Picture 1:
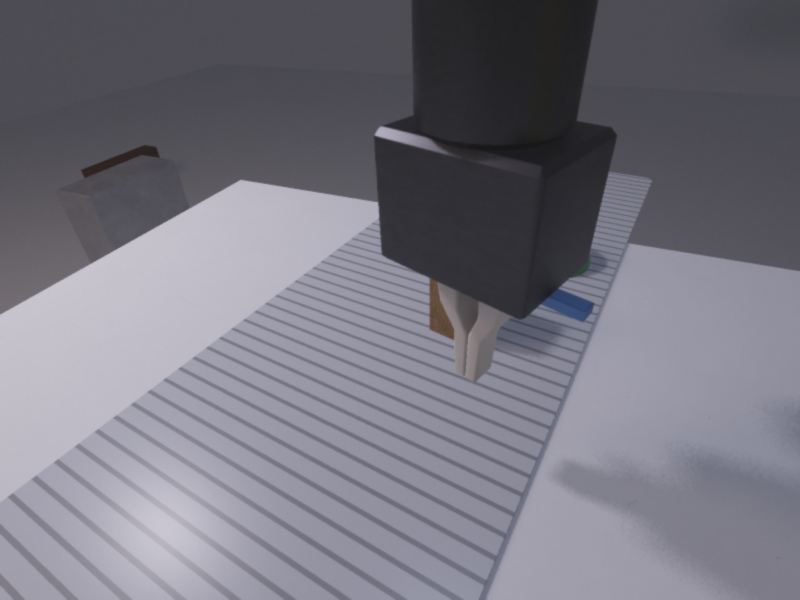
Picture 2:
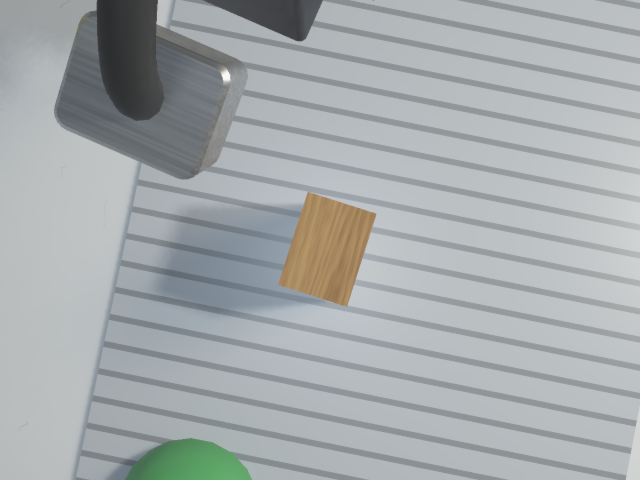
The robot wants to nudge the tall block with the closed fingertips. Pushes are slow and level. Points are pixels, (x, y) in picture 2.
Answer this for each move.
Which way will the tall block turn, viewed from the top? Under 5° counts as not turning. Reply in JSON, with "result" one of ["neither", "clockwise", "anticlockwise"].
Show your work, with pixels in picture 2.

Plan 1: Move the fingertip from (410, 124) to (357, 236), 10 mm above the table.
Center of mass: (326, 250)
Looking along the push, its line passes 10 mm left of the center of mass.
Pushing on the left turns it clockwise.
Answer: {"result": "clockwise"}
